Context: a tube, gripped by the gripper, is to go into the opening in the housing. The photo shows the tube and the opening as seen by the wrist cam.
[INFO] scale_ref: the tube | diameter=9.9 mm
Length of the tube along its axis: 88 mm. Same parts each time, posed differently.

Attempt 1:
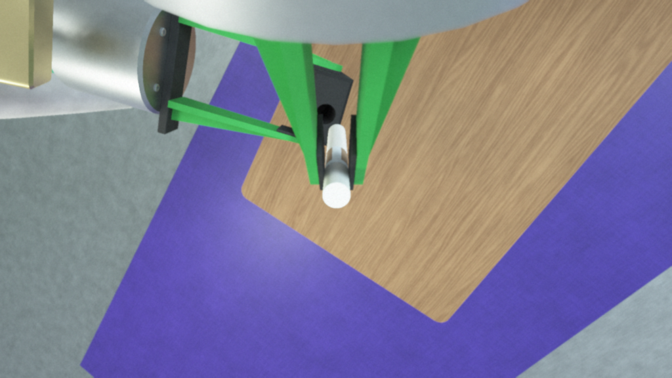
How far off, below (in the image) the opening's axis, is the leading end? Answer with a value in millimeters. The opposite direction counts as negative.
4.8
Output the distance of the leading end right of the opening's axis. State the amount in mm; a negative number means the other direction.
3.1
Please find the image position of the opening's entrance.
x=325, y=114

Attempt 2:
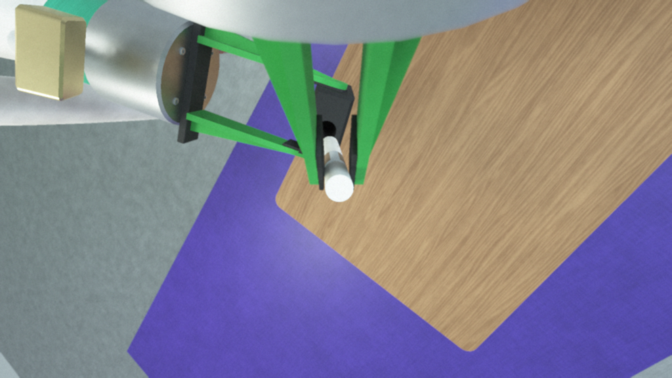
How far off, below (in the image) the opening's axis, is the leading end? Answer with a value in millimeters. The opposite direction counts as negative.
1.7
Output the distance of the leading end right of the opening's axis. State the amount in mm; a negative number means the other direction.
2.7
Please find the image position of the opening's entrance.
x=326, y=130

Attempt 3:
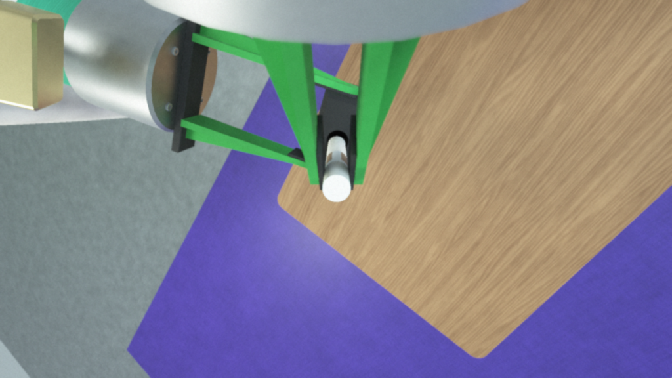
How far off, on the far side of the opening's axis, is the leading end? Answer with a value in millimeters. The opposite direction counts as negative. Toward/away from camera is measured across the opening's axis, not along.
1.8
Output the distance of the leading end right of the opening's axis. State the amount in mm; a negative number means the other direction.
-0.4
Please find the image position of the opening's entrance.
x=337, y=141
